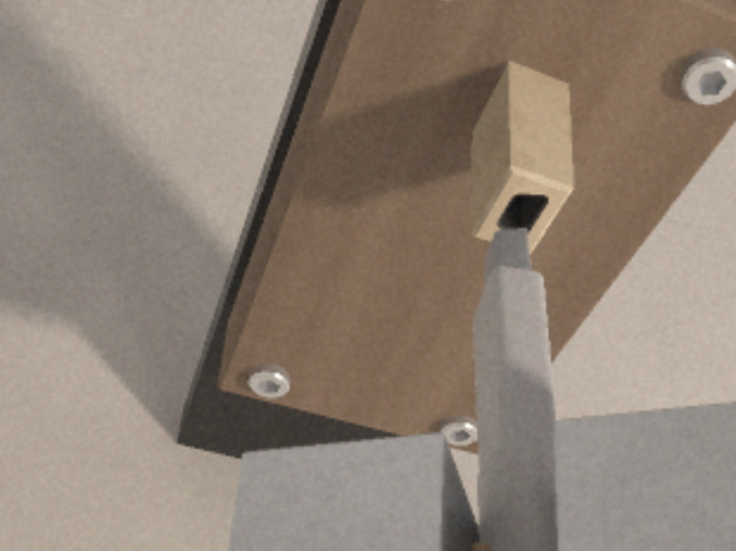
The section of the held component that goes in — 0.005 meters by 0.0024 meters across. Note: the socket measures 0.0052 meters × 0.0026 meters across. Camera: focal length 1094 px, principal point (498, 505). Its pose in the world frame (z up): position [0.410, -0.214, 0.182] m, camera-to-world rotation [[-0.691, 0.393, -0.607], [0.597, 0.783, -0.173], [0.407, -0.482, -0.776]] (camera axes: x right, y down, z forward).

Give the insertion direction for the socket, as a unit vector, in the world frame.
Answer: [-0.66, -0.76, 0.00]
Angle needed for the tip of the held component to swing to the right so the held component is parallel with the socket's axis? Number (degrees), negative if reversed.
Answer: 3
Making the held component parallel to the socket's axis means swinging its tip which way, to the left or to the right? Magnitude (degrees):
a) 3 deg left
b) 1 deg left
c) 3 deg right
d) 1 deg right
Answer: c
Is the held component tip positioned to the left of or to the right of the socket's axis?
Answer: Left
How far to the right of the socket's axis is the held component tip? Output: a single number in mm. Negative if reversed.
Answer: -1
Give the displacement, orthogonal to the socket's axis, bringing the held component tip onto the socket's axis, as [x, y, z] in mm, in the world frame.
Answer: [-3.2, 2.8, -5.9]
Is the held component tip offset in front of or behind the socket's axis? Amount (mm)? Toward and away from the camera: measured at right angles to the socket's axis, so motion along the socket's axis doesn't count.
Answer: 7 mm in front
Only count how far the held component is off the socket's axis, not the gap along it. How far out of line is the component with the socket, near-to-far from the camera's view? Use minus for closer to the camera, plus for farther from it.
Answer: -7 mm
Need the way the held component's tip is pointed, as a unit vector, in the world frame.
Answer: [-0.62, -0.79, -0.01]
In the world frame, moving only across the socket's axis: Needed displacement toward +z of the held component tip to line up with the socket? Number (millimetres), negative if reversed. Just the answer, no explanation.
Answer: -6
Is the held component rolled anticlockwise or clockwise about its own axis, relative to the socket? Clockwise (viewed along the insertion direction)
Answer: Anticlockwise
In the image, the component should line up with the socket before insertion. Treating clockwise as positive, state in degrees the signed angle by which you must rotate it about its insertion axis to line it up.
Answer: +8°
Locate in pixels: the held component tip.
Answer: (503, 248)
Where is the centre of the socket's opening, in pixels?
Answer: (520, 215)
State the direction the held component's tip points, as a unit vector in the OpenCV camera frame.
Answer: [-0.05, -0.86, 0.52]
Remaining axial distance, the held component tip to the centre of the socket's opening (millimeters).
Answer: 11 mm
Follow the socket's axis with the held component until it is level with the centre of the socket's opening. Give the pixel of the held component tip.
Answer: (503, 148)
